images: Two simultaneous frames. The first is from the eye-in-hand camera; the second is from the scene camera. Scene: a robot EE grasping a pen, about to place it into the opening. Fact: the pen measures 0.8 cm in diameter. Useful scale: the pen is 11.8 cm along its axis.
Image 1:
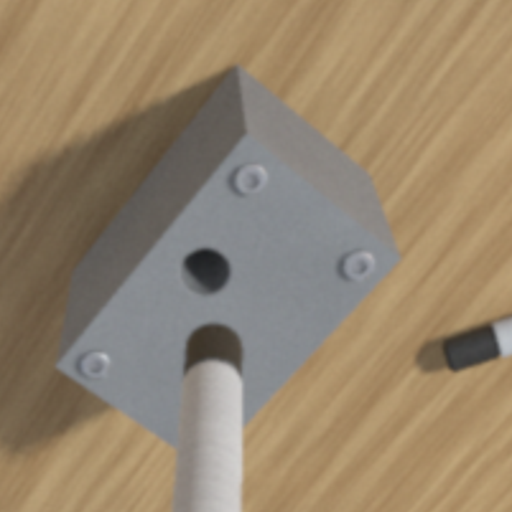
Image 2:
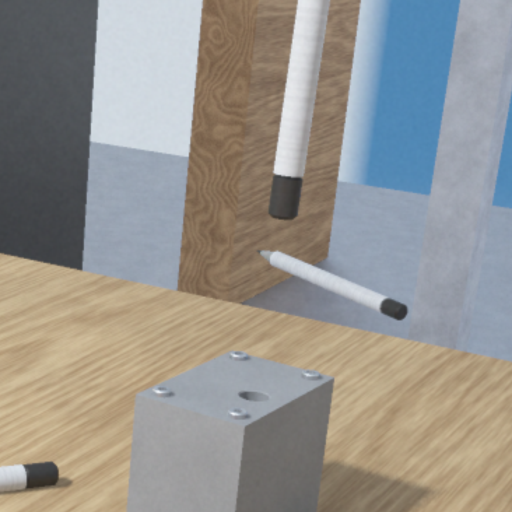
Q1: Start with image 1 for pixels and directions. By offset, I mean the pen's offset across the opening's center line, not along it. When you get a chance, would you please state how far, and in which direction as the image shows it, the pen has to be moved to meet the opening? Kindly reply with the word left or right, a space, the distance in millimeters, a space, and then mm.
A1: left 1.0 mm

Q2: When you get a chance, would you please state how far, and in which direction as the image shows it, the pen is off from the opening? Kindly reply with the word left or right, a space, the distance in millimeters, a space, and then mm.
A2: right 1.0 mm

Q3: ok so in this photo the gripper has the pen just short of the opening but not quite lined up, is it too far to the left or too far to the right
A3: too far to the right

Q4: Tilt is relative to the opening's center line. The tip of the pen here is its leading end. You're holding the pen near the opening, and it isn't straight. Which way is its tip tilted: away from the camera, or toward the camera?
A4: toward

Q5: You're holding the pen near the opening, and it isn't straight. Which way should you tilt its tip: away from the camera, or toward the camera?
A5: away

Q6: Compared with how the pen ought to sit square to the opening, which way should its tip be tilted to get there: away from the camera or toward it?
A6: Away from the camera

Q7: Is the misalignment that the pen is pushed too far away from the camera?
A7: No

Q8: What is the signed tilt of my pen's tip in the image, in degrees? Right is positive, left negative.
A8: 3°
